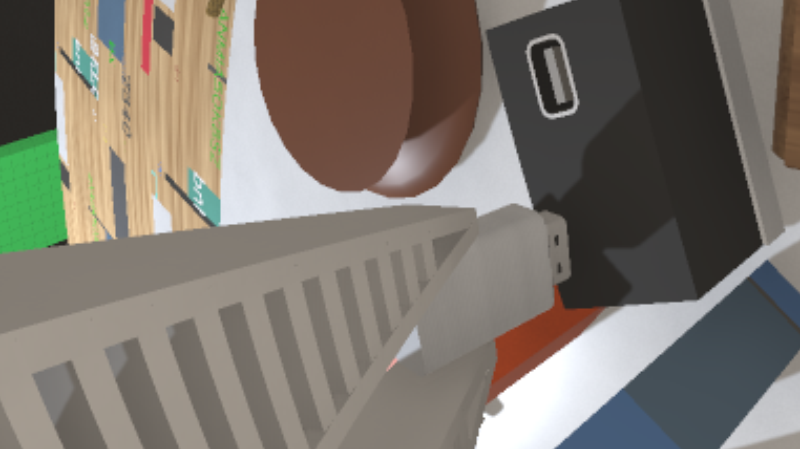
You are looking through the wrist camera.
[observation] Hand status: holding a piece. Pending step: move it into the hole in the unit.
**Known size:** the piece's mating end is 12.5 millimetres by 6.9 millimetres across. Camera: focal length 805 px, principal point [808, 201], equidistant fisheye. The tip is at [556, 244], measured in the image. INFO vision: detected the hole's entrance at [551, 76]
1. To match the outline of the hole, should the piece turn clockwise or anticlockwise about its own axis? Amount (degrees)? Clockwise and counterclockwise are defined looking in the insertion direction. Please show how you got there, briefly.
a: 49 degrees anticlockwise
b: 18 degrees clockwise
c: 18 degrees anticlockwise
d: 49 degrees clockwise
Across its tip, its midline runs from [554, 212] to [559, 274]
Matched to the hole, that would run from [547, 212] to [566, 275]
So it's rolled about 18° clockwise
Final answer: c

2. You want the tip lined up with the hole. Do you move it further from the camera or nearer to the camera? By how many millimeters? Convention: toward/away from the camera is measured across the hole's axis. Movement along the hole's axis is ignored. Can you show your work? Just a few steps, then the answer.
Tip at [556, 244], hole at [551, 76]
Gap along the axis ≈ 2.1 mm
Pushed straight in, it lands at [563, 240]
Its miss has a component of 49.6 px further from the camera
Scale that way ≈ 4.14 px/mm
Offset = 49.6 / 4.14 = 12.0 mm
Final answer: Nearer, 12.0 mm

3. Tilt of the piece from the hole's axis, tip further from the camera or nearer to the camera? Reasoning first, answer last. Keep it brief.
If it were straight, the piece would be seen about 44° from end-on
It's seen about 54° from end-on
Its rear end leans 54 - 44 = 10° further from the camera, so its tip points nearer to the camera
Final answer: Nearer

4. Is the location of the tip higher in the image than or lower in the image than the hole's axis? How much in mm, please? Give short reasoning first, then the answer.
Tip at [556, 244], hole at [551, 76]
Gap along the axis ≈ 2.1 mm
Pushed straight in, it lands at [563, 240]
Its miss has a component of 156.2 px toward the bottom of the picture
Scale that way ≈ 5.52 px/mm
Offset = 156.2 / 5.52 = 28.3 mm
Final answer: Lower, 28.3 mm

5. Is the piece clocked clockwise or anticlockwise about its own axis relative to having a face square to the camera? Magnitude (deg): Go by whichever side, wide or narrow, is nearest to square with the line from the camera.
Clockwise, 31 degrees
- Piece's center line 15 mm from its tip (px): [494, 273]
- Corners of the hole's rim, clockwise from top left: [527, 46], [558, 36], [576, 108], [545, 116]
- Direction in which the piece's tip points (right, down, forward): [0.51, -0.30, 0.81]
